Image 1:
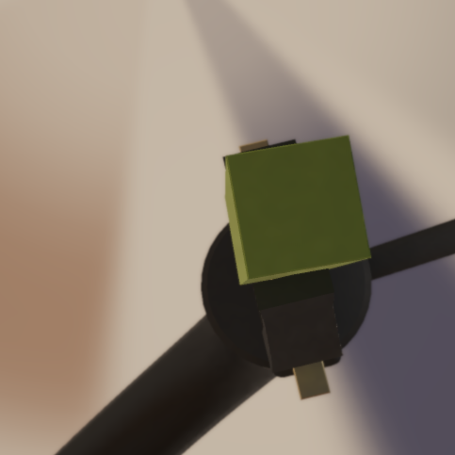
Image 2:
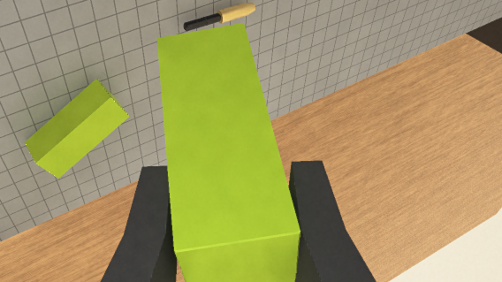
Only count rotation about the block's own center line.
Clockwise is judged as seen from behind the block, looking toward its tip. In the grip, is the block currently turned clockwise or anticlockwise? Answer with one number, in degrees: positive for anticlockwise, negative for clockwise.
3.2

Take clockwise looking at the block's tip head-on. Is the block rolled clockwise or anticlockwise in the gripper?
clockwise
